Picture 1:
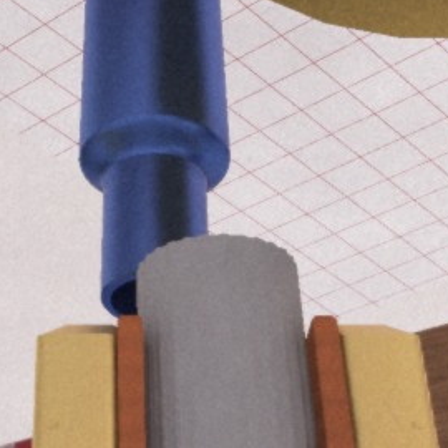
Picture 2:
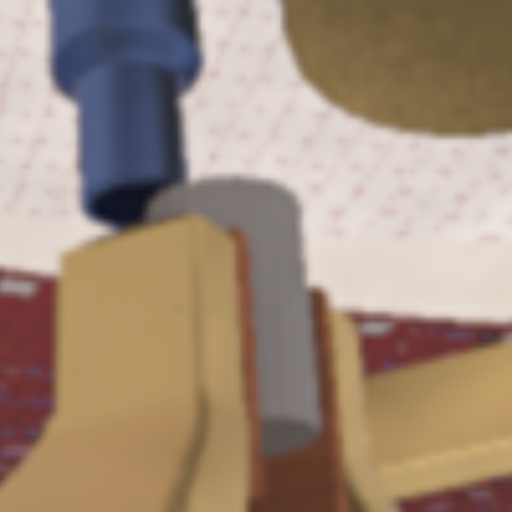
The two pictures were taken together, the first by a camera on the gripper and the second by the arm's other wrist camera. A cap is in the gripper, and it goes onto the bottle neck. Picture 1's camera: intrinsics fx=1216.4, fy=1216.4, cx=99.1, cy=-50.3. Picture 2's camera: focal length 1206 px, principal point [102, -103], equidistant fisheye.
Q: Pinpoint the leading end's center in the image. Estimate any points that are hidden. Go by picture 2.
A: [223, 210]
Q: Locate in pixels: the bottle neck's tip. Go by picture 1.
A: [155, 300]
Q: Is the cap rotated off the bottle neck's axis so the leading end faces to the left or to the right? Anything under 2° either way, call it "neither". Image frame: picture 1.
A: neither
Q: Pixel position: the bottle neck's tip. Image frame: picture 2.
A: [135, 205]
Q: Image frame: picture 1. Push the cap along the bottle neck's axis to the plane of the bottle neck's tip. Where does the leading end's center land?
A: [216, 266]
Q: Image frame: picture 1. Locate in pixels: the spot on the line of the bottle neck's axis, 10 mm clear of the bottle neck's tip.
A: [156, 389]
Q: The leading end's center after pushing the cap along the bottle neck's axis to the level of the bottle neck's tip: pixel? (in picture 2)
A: [223, 205]
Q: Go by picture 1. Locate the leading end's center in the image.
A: [216, 272]
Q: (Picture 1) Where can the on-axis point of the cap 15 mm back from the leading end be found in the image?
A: [226, 417]
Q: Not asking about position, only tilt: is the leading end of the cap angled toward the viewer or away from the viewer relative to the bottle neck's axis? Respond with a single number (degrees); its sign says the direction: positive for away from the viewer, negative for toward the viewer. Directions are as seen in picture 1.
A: -4
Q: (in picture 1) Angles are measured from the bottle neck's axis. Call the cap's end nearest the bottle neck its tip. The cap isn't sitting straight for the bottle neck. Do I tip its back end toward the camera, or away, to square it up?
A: Toward
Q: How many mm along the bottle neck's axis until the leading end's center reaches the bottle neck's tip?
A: 0.7 mm
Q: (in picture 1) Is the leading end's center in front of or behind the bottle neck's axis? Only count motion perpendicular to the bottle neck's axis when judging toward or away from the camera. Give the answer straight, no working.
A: In front
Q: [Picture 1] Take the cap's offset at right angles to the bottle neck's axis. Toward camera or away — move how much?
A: 6.9 mm away from the camera.
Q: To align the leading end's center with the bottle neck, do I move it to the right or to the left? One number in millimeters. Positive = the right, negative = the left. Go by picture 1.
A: -6.5
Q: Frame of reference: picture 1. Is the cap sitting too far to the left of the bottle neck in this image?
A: No
